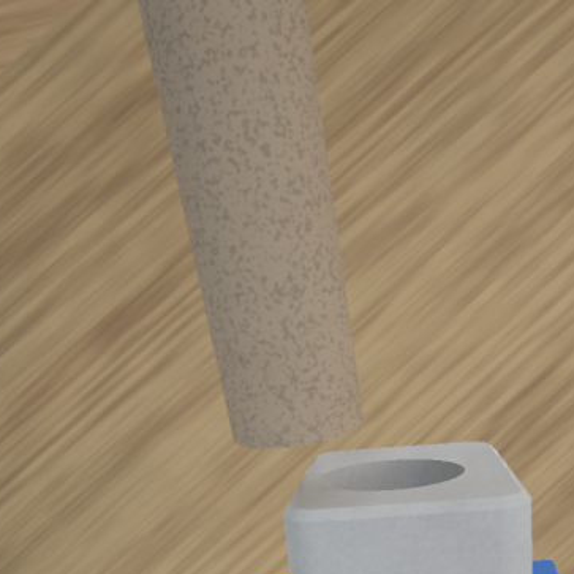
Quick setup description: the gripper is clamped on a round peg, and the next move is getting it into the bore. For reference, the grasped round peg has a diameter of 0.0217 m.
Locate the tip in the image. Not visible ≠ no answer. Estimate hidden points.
[298, 428]
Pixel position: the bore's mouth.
[391, 473]
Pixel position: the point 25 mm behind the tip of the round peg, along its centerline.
[270, 266]
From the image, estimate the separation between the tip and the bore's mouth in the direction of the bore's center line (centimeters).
1.1
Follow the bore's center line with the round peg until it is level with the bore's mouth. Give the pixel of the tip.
[306, 495]
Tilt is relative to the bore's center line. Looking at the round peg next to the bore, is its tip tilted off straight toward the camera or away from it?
Its tip is tilted off away from the camera.
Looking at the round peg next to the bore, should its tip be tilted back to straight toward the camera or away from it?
Its tip should be tilted back toward the camera.
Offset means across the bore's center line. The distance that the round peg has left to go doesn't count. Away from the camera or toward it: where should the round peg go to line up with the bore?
Away from it
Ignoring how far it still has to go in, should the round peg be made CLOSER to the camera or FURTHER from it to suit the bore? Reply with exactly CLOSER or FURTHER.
FURTHER
